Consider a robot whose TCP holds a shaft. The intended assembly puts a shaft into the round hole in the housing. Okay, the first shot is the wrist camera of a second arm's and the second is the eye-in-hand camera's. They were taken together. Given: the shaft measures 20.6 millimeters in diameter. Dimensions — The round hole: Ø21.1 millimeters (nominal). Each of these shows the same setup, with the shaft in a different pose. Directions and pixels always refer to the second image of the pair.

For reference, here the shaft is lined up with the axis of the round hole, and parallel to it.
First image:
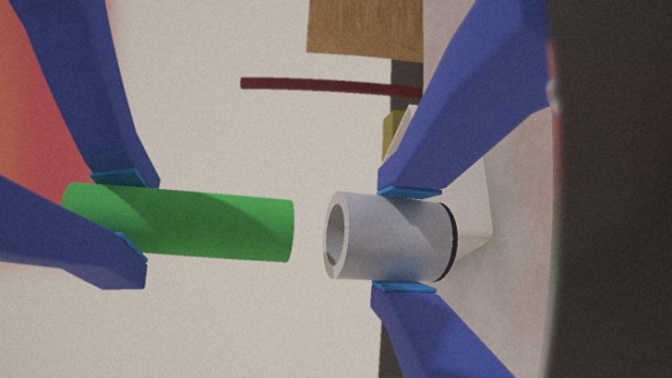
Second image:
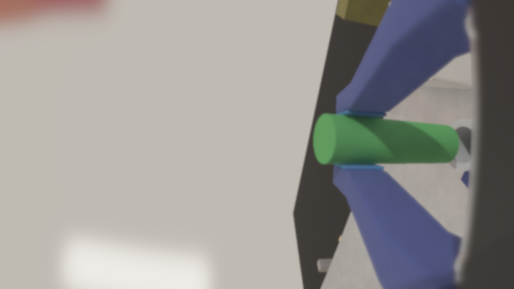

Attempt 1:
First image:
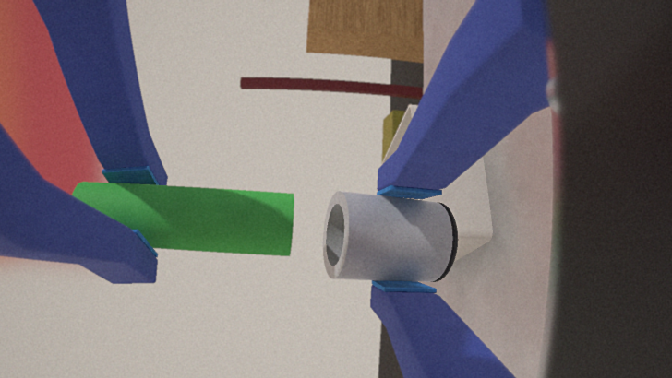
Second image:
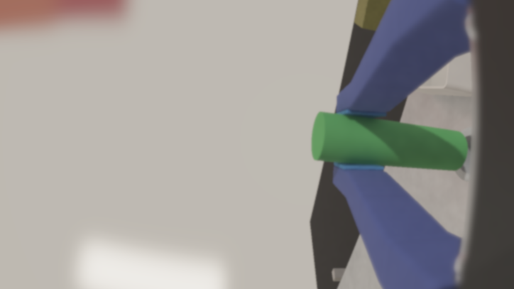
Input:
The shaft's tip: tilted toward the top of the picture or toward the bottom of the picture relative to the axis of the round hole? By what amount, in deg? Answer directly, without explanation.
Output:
down, 2°
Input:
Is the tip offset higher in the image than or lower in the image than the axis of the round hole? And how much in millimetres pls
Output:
higher, 1.5 mm
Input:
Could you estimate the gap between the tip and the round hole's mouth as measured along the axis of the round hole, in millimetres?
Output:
15.2 mm

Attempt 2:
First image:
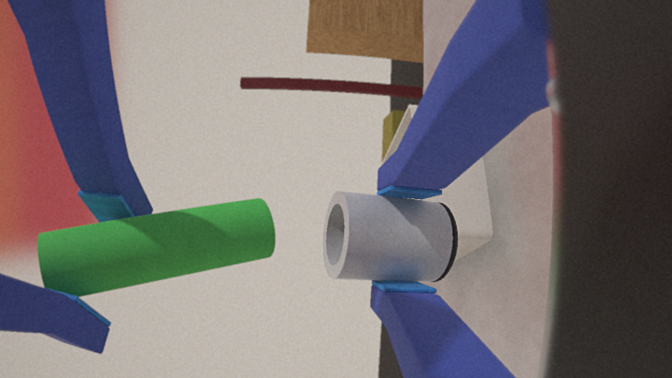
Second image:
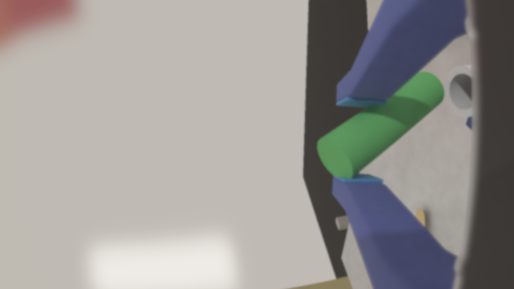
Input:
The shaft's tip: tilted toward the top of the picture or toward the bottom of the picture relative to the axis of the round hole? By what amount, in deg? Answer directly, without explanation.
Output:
up, 19°
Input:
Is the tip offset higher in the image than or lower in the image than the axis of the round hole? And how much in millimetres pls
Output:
higher, 3.7 mm
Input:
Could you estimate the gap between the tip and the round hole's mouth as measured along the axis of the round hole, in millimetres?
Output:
23.6 mm

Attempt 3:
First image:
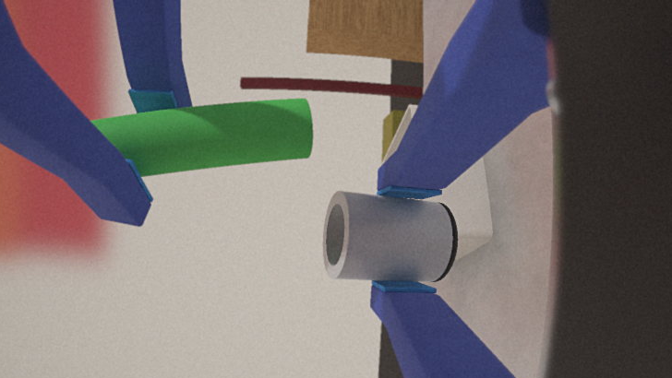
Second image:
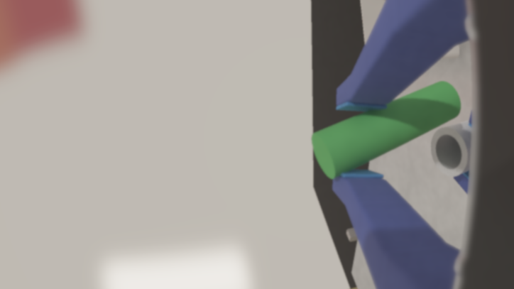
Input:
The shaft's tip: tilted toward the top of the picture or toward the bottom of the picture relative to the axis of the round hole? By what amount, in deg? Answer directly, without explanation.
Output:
up, 9°
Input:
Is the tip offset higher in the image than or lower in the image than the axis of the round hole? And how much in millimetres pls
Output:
higher, 27.8 mm
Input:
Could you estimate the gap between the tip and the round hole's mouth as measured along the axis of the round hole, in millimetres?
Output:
13.2 mm

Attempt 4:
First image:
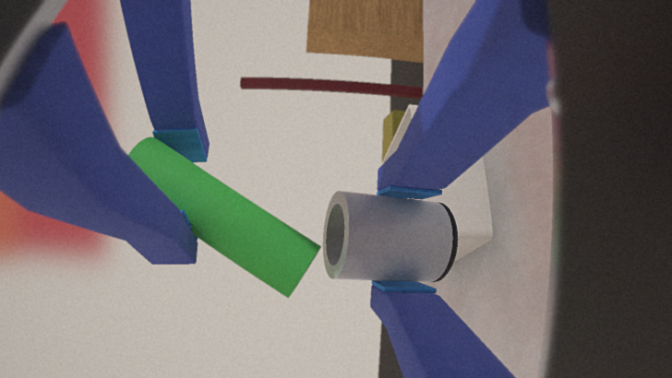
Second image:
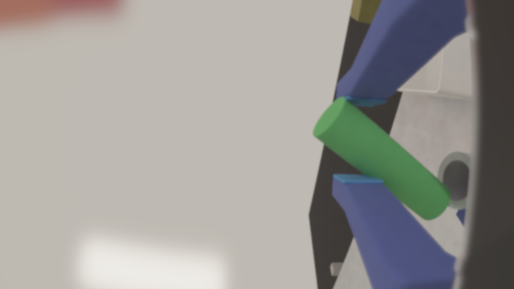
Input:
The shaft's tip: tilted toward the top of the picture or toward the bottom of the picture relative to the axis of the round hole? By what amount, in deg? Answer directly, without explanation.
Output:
down, 32°
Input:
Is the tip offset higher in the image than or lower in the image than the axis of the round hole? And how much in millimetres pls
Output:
lower, 10.2 mm
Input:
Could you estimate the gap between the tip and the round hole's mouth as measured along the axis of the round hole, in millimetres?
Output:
9.3 mm
